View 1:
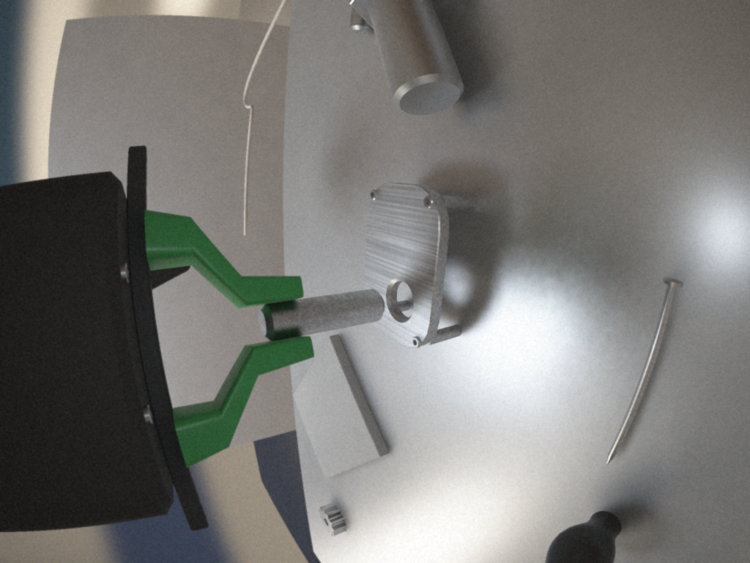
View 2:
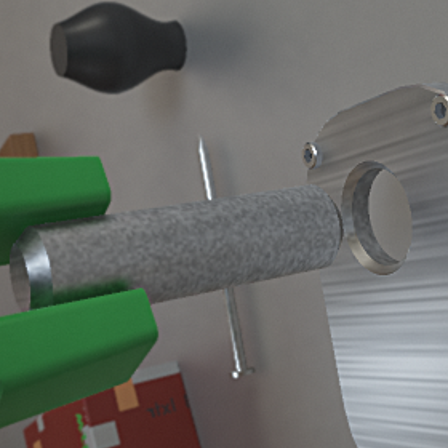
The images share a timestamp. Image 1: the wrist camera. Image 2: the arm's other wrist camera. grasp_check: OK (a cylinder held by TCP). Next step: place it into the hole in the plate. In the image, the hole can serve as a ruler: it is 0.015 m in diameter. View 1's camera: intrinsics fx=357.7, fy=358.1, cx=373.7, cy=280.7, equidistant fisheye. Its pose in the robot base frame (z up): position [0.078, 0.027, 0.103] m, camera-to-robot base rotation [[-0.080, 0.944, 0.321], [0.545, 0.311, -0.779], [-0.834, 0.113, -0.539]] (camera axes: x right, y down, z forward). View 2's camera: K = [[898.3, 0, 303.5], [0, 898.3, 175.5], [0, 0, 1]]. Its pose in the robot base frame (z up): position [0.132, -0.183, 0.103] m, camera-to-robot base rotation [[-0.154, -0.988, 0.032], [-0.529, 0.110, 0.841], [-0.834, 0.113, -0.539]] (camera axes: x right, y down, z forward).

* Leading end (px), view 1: (378, 304)
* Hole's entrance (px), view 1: (399, 300)
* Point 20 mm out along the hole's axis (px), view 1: (354, 308)
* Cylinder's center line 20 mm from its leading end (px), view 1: (330, 312)
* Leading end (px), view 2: (326, 224)
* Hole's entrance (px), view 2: (374, 218)
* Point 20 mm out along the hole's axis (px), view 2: (261, 237)
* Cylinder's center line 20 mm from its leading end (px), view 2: (203, 246)
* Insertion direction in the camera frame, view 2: [0.83, -0.11, 0.54]
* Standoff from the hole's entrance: 9.2 mm
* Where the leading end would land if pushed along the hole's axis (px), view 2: (376, 215)
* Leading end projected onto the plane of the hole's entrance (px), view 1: (398, 300)
